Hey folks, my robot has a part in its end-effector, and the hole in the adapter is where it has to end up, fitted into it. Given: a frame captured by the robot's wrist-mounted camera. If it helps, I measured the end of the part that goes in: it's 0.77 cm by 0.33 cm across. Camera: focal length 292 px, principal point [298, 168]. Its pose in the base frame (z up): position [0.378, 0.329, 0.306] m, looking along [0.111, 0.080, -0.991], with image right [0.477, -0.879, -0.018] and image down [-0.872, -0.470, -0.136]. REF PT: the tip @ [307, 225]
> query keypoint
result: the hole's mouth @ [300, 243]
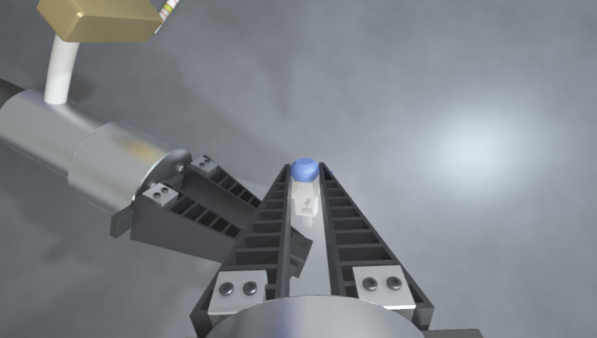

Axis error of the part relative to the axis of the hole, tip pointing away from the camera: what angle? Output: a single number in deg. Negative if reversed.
-1

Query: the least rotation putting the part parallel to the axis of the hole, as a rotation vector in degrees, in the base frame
[12, 0, -17]

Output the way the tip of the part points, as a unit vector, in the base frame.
[-0.74, -0.45, -0.51]

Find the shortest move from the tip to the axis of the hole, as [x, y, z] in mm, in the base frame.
[1.4, 0.0, -2.1]

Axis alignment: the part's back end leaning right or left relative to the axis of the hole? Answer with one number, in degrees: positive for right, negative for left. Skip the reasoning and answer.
-21

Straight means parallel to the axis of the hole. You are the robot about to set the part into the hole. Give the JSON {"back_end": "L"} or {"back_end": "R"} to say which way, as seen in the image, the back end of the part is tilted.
{"back_end": "L"}

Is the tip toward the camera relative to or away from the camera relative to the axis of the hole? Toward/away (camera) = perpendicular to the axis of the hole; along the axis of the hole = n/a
Toward

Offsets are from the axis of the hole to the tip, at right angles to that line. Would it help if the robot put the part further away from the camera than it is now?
Yes

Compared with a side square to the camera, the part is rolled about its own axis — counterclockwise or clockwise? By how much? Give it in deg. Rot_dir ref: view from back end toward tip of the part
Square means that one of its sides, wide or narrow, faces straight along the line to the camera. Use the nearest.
Can't tell exactly from this view: somewhere between 48 degrees clockwise and 12 degrees clockwise. A closer look or another angle would help.
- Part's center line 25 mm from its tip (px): [306, 195]
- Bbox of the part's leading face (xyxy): [301, 223, 313, 227]
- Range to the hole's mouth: 23.6 cm
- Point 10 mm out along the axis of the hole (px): [304, 234]
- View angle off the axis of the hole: 49 degrees
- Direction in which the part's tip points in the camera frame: [0.05, 0.92, 0.39]
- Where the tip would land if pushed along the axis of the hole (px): [299, 245]
